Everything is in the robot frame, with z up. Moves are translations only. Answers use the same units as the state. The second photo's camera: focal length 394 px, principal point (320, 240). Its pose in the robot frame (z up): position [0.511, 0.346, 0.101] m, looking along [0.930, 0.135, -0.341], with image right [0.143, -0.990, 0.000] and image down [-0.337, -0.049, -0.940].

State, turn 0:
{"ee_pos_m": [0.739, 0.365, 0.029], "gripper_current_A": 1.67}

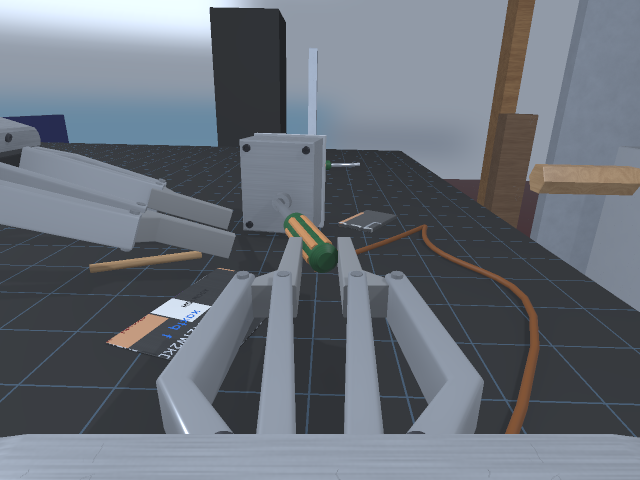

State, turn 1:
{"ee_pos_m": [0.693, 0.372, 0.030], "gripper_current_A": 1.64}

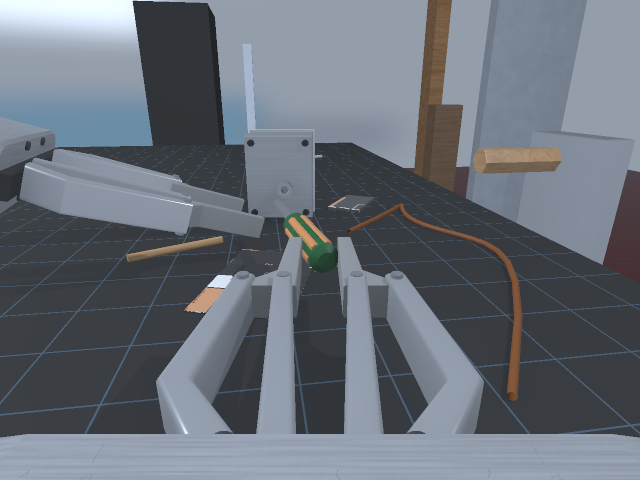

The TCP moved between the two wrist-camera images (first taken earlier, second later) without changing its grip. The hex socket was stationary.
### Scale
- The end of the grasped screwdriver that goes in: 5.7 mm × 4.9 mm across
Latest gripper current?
1.64 A

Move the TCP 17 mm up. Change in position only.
[0.000, 0.000, 0.017]

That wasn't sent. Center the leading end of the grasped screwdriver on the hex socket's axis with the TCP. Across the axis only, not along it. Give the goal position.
[0.693, 0.370, 0.029]

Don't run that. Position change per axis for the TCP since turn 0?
[-0.046, 0.007, 0.001]
